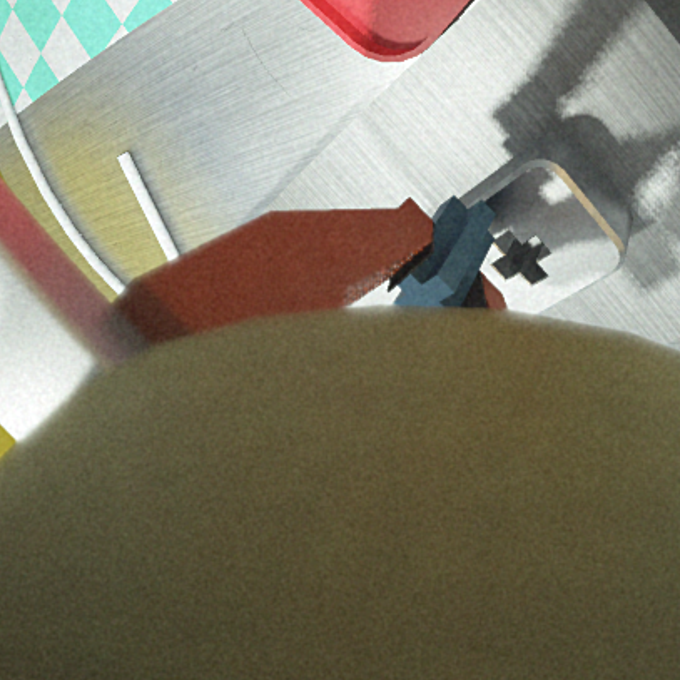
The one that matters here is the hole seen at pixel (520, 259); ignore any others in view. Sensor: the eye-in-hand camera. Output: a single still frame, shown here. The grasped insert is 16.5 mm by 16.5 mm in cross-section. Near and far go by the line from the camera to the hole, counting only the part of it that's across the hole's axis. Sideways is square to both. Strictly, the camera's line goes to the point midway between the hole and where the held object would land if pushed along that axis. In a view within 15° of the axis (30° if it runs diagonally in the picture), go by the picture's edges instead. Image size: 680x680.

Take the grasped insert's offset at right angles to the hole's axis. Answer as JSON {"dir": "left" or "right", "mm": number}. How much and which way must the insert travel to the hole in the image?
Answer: {"dir": "right", "mm": 17.7}

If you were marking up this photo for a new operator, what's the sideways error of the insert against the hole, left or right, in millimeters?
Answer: Left, 17.7 mm

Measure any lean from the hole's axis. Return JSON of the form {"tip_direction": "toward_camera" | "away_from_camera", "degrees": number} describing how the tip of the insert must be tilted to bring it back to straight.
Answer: {"tip_direction": "away_from_camera", "degrees": 2.9}

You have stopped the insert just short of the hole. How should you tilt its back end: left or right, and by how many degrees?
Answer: Left, 2.0°

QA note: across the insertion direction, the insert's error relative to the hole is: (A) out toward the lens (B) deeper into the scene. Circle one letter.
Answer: A
